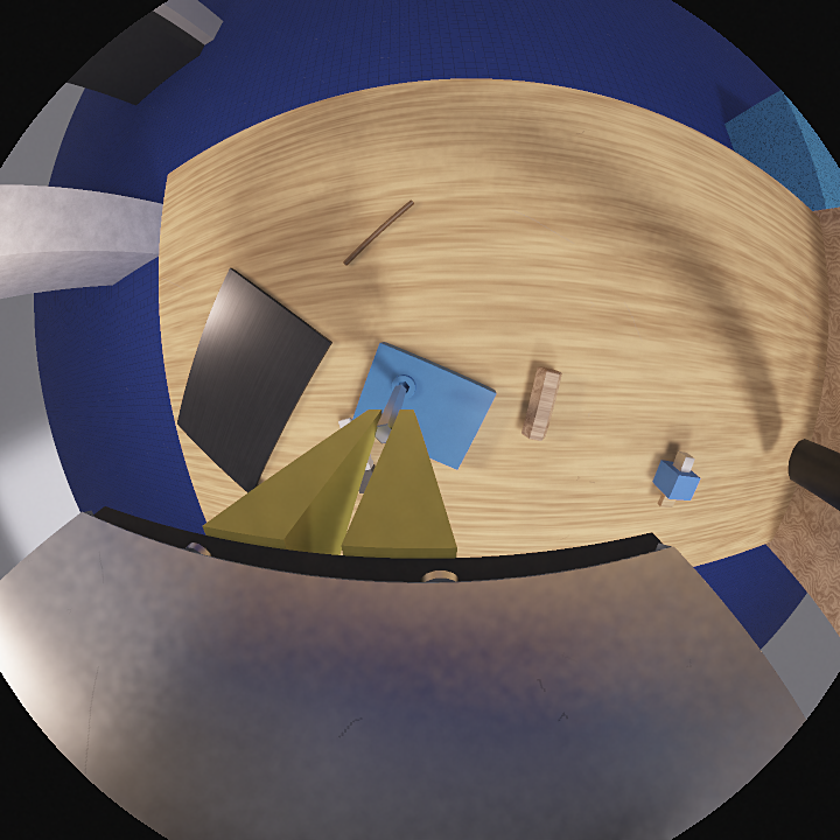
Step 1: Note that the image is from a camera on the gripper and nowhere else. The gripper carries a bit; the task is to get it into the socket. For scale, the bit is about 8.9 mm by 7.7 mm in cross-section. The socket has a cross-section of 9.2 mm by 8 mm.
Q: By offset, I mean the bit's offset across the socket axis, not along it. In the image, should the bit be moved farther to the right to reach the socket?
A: No
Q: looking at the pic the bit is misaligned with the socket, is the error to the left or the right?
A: to the right
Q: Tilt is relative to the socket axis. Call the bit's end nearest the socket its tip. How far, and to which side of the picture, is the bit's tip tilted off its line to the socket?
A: 8° to the left
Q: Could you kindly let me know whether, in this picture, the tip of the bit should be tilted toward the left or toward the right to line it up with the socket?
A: The tip should be tilted toward the right.
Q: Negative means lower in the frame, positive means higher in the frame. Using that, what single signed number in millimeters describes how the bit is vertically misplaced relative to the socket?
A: +1.7 mm
